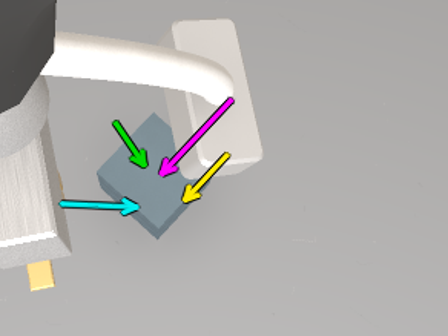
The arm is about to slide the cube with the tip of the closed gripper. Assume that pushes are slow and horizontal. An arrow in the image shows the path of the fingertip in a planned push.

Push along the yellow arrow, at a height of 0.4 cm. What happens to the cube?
It slides, and turns clockwise by about 40° (seen from above).
